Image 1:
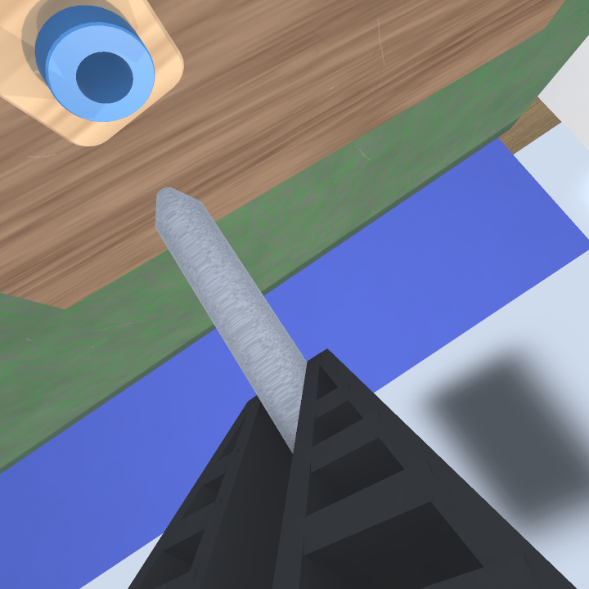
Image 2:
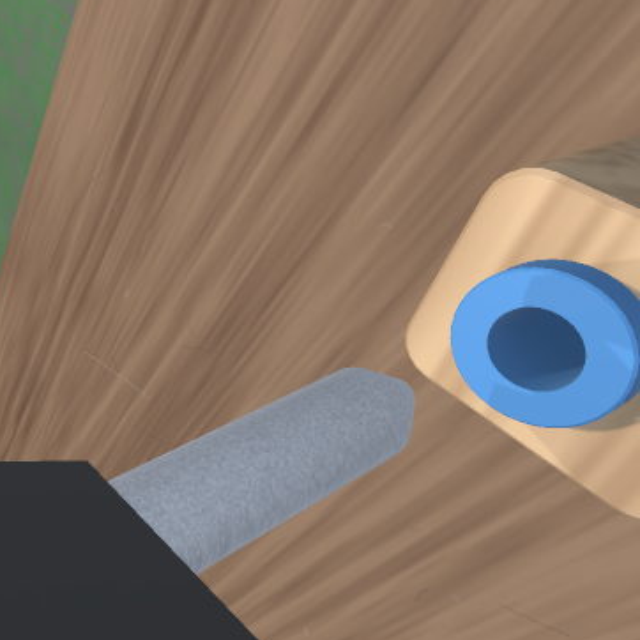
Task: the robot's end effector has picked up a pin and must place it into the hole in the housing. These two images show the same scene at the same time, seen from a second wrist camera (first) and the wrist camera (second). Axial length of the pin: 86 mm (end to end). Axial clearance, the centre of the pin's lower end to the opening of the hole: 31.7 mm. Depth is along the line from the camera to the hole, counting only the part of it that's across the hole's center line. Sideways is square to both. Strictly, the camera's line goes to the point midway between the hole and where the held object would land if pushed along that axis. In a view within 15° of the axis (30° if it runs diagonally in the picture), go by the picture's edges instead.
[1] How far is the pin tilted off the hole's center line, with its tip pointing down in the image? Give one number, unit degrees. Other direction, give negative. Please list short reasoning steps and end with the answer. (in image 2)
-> Tip at (398, 394)
30 mm back along its center line: (225, 487)
If it were straight, that would be at (221, 481)
The difference has a component of 7.0 px down in the image
At about 10.18 px/mm, that's 7.0 / 10.18 = 0.7 mm
Its rear end leans asin(0.7 / 30) = 1° that way, so its tip points up in the image
So: -1
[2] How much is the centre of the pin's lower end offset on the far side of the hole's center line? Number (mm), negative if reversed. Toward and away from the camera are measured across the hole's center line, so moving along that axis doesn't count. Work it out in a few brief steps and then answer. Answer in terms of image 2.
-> Image 2: tip at (398, 394), hole at (533, 349)
Image 1: tip at (165, 193), hole at (105, 79)
Let g be the gap along the axis, d the offset away from image 2's camera, and s the offset downward in image 2
s ≈ -2.6 mm
In image 2 it looks 14.2 mm out along the axis: 0.5 g + 0.86 d + 0.02 s = 14.2
In image 1 it looks -2.5 mm across the axis (right is positive): 0.98 d + 0.2 s = -2.5
Solving: g = 32.0 mm, d = -2.0 mm
So: -2.0
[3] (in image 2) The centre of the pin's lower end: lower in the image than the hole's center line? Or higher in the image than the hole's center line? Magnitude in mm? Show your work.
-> Tip at (398, 394), hole at (533, 349)
Gap along the axis ≈ 31.7 mm
Pushed straight in, it lands at (534, 327)
Its miss has a component of 19.7 px up in the image
Scale that way ≈ 7.54 px/mm
Offset = 19.7 / 7.54 = 2.6 mm
So: higher, 2.6 mm
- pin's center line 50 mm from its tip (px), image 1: (289, 390)
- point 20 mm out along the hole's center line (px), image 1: (146, 142)
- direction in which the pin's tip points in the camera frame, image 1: [-0.55, -0.81, 0.20]
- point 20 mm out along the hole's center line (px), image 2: (453, 391)
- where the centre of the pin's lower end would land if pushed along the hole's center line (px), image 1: (101, 91)
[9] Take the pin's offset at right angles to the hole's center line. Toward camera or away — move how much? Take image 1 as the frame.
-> 2.2 mm toward the camera.
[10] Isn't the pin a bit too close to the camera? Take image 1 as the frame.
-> No
